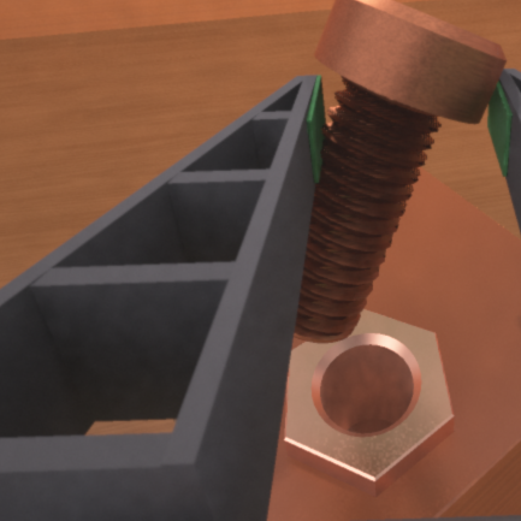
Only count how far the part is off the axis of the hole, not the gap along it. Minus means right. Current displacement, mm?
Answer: 10 mm

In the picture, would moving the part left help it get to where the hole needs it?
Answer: No

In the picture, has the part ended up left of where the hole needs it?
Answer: Yes

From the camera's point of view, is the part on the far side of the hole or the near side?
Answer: The near side

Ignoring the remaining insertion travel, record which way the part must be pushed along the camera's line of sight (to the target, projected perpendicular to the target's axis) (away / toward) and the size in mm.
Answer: Away, 5 mm

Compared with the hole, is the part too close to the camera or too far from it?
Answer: Too close

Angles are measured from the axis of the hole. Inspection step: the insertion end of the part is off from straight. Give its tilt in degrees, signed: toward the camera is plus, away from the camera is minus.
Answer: 15°

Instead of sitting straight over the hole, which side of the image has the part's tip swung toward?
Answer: Left

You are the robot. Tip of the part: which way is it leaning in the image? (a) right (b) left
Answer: b
